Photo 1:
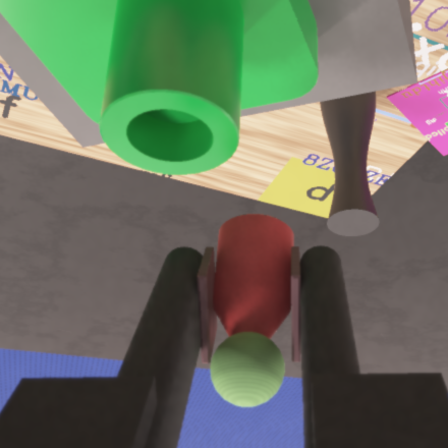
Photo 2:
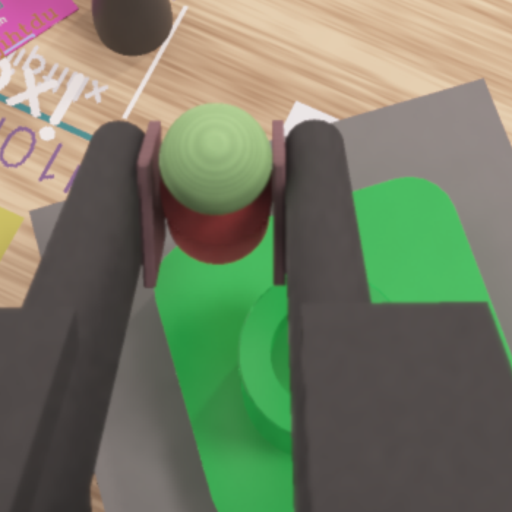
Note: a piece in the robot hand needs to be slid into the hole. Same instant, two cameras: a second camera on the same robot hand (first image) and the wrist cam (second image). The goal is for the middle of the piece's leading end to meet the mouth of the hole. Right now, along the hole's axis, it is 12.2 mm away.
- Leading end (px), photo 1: [256, 234]
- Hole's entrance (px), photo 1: [170, 136]
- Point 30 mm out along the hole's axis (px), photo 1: [159, 254]
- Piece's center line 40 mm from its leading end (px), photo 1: [246, 388]
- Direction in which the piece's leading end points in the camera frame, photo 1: [0.02, -0.85, 0.53]
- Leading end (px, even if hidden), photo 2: [218, 214]
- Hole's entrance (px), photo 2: [324, 352]
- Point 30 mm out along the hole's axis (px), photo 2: [333, 319]
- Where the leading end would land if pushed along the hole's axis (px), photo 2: [220, 233]
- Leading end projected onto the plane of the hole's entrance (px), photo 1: [257, 191]

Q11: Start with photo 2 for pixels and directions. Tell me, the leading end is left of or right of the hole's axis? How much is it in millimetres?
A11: Left, 19.0 mm

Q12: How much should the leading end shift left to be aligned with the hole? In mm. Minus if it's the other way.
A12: -19.0

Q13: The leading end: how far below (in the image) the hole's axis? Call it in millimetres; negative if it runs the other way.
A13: -22.0

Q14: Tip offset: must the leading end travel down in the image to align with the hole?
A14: Yes

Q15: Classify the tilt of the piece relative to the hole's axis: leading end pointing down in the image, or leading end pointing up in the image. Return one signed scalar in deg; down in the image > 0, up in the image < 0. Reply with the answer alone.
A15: -4

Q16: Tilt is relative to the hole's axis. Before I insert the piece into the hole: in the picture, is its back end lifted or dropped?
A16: Dropped

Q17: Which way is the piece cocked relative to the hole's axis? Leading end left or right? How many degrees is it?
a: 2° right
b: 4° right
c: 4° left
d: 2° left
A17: d

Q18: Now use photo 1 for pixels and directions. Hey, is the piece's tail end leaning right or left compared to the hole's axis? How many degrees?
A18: Left, 2°
